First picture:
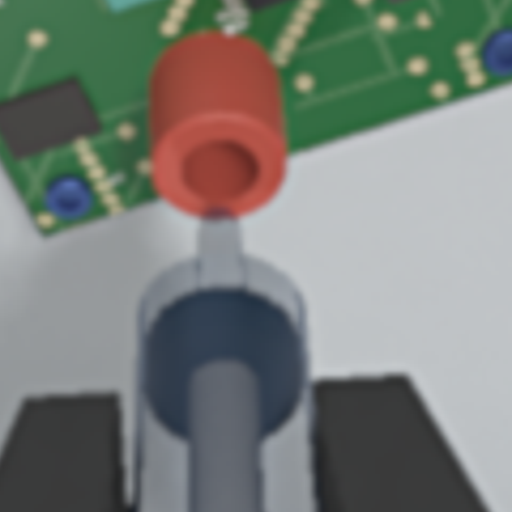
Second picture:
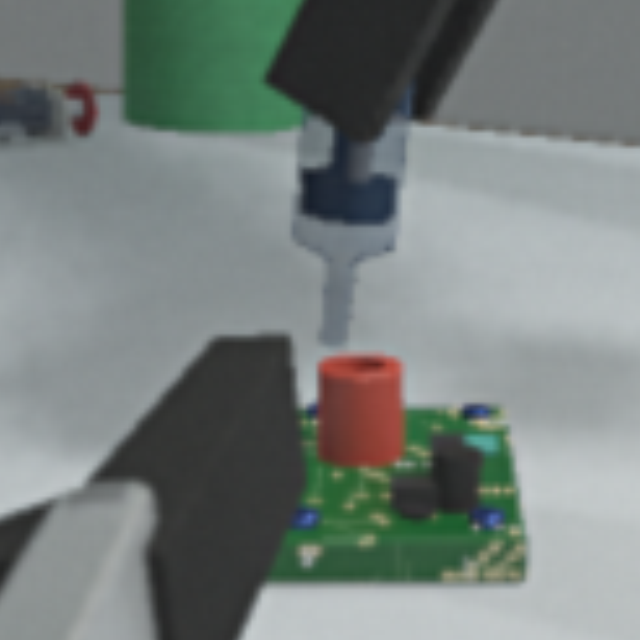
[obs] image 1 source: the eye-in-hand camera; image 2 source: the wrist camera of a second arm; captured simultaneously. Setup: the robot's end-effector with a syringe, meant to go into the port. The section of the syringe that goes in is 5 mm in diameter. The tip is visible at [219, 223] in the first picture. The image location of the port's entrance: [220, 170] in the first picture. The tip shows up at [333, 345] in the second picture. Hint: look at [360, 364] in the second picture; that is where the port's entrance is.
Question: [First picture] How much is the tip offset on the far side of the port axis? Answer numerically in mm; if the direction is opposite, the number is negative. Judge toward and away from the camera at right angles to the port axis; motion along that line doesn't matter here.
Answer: +4.6
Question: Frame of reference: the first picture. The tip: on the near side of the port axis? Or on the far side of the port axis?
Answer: far side
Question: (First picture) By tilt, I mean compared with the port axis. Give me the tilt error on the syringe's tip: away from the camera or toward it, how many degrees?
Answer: Away from the camera, 5°
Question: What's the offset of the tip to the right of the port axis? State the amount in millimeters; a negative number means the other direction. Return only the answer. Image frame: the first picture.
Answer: -0.4
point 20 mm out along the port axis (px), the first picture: [229, 303]
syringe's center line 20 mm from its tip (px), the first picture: [222, 344]
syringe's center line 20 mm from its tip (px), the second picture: [345, 218]
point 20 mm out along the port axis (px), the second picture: [361, 236]
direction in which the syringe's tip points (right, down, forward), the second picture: [-0.14, 0.97, 0.22]
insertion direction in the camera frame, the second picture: [-0.05, 0.97, 0.23]
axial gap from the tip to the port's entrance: 2.5 mm
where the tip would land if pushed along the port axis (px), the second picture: [333, 360]
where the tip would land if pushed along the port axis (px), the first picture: [218, 207]
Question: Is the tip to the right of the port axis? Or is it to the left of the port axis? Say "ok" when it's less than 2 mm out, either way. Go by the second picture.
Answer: left
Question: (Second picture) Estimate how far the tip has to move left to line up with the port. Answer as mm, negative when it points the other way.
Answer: -4.2
